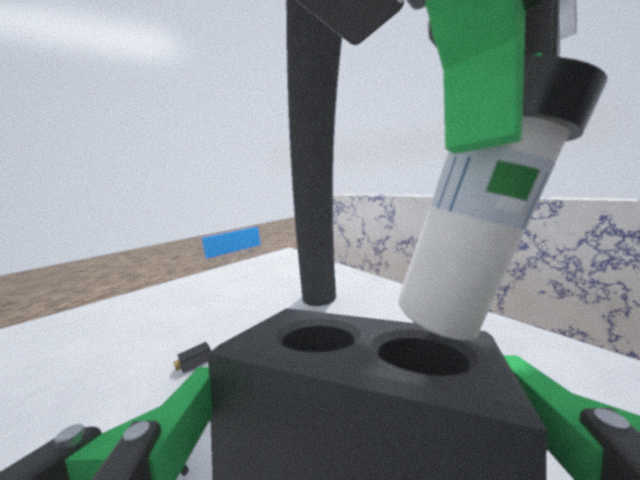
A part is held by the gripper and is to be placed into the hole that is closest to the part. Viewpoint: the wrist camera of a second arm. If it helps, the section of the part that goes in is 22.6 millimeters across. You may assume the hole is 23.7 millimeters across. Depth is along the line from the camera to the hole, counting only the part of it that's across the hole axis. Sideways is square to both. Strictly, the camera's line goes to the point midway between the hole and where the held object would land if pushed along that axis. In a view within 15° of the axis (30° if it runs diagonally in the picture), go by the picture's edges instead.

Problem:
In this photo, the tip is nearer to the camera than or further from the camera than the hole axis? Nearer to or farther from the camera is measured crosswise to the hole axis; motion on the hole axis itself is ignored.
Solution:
further

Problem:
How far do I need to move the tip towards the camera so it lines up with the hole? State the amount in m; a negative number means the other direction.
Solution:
0.0060

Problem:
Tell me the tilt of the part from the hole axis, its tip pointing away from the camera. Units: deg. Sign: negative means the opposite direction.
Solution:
7

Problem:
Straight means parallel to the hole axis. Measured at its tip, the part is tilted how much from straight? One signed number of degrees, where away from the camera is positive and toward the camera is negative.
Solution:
+7°

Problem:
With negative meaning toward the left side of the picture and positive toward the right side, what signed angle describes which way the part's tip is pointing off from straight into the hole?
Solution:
-18°

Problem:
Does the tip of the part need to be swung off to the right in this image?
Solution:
Yes.
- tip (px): (434, 317)
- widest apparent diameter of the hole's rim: 93 px
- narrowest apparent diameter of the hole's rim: 37 px
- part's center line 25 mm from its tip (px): (466, 237)
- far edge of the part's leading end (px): (435, 304)
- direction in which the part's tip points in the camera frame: [-0.23, 0.94, 0.25]
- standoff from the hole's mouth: 0.0072 m
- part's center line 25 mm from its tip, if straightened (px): (434, 232)
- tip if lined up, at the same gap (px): (420, 322)
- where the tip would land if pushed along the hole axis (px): (434, 341)
